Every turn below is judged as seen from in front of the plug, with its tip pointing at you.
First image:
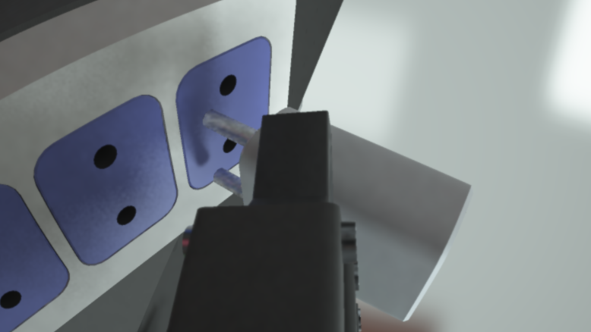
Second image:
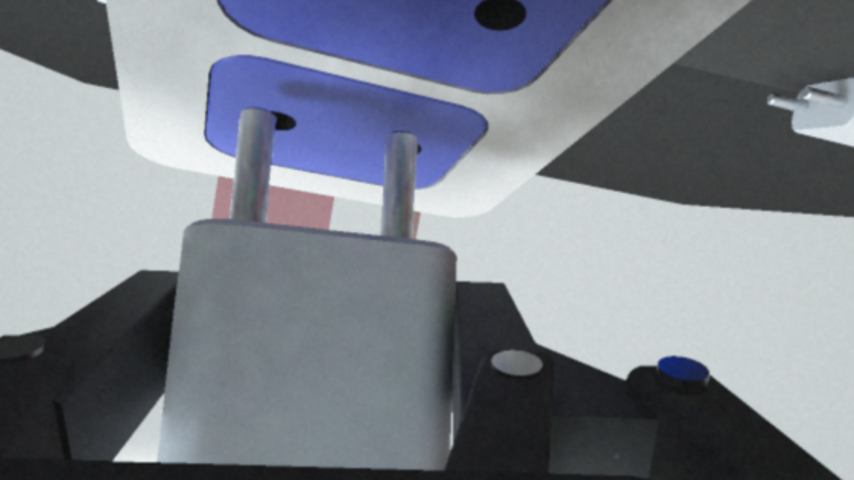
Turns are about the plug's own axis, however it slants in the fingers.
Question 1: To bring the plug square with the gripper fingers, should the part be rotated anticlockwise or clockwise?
clockwise

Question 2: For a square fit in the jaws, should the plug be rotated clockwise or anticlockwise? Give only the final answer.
clockwise
